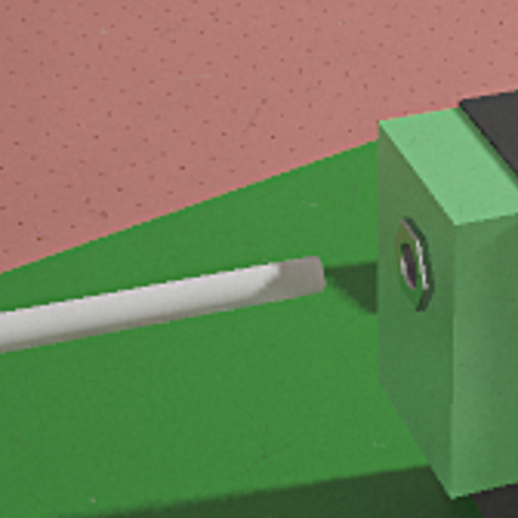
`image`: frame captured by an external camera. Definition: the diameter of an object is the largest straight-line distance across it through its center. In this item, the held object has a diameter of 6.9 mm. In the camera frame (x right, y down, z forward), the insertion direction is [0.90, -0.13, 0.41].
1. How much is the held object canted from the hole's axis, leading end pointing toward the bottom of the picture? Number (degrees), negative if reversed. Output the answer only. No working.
1
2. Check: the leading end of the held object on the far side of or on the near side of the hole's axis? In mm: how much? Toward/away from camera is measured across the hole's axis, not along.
far side, 3 mm
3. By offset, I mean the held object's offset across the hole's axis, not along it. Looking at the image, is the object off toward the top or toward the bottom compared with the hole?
It's off toward the top of the image.
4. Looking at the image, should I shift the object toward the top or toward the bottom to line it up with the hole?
Shift it toward the bottom of the image.
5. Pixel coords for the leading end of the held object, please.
[318, 274]
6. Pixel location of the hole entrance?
[408, 265]
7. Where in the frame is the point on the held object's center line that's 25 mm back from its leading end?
[187, 298]
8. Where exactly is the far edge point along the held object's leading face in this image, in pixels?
[313, 275]
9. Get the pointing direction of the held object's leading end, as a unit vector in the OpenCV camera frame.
[0.90, -0.12, 0.42]
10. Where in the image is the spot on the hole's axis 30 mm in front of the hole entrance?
[254, 296]
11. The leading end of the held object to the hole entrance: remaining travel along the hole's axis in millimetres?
17 mm
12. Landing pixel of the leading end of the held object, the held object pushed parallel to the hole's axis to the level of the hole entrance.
[402, 257]
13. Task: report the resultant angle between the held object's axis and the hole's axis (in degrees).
1°
